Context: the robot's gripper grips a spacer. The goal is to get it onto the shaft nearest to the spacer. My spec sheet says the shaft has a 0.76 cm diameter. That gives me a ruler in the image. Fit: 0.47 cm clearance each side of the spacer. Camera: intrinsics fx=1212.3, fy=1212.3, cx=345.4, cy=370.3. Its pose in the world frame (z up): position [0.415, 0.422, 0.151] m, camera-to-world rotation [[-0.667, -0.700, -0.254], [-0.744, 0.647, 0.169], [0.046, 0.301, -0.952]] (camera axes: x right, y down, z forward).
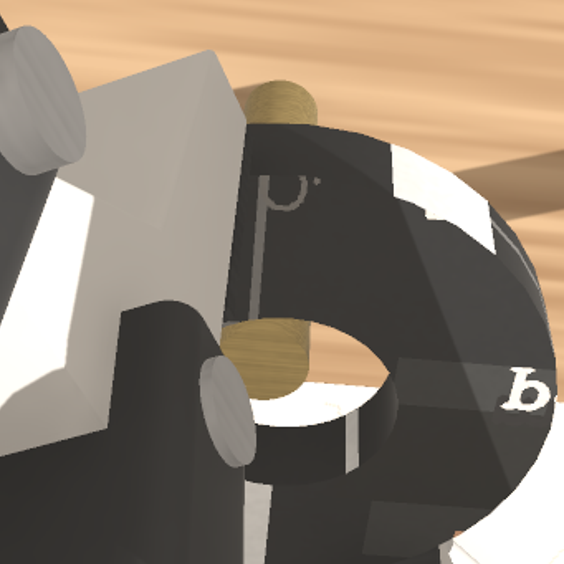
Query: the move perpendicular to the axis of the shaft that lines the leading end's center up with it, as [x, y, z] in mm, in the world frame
[-0.8, 3.4, -1.4]
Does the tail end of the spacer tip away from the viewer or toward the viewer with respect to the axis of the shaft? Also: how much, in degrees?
0 degrees
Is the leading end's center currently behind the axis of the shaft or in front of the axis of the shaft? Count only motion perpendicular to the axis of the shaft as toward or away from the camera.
In front
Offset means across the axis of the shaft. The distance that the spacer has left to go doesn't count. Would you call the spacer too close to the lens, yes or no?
Yes
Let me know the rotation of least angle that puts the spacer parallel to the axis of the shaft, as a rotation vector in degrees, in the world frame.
[0, 0, 0]
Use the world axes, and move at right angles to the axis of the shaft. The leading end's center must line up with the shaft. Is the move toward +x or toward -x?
-x
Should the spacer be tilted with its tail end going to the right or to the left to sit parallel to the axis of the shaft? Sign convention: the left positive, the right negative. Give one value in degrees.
0
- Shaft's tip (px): (261, 365)
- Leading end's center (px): (284, 348)
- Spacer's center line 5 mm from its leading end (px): (282, 393)
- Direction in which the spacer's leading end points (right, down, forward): [0.00, -0.67, 0.74]
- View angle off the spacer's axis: 41 degrees
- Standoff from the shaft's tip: 2 mm
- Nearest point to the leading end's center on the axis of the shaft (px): (260, 379)
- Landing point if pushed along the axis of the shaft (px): (285, 335)
